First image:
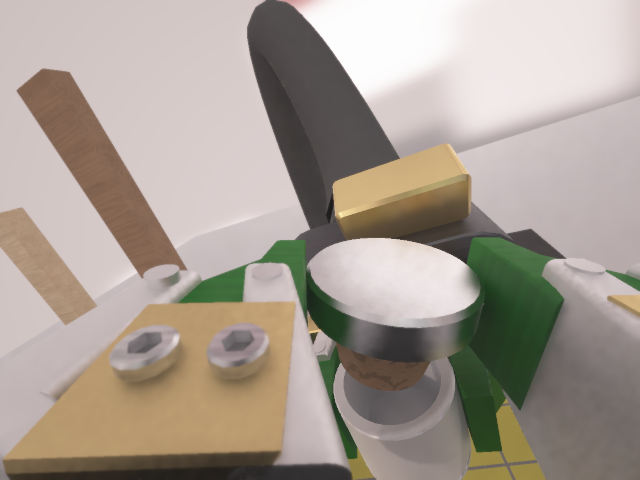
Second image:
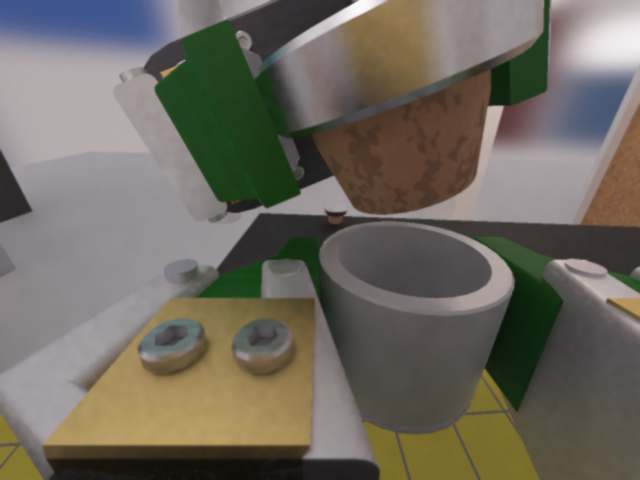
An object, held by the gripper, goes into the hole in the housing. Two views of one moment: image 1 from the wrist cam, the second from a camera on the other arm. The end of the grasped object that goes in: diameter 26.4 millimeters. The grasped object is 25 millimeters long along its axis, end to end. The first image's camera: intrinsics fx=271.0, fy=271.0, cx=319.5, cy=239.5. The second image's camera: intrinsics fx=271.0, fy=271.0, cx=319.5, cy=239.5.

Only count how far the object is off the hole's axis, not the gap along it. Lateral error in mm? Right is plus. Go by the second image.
-1.8 mm
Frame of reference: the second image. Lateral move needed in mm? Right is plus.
1.8 mm
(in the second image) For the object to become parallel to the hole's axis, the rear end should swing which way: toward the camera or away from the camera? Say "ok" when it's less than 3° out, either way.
away
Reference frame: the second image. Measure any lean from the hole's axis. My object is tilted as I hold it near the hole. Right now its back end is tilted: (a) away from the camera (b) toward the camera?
b
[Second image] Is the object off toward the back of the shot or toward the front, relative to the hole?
Toward the back
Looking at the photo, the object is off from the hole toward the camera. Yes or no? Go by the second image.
No
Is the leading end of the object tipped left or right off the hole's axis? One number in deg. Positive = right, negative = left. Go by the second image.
17.9
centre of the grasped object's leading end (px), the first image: (380, 353)
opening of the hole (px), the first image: (389, 375)
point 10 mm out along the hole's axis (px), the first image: (379, 349)
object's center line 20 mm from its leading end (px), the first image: (387, 285)
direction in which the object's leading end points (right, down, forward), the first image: [0.00, 0.93, 0.38]
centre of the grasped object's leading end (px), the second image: (408, 184)
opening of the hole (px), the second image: (408, 253)
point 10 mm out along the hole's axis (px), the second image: (416, 202)
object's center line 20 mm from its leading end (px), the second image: (381, 60)
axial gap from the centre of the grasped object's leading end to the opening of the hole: 12.2 mm
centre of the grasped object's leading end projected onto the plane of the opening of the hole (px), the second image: (399, 245)
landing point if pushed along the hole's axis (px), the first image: (393, 385)
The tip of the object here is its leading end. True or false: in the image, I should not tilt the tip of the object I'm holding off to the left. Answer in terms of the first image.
True
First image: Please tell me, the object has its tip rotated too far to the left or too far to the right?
Too far to the left.
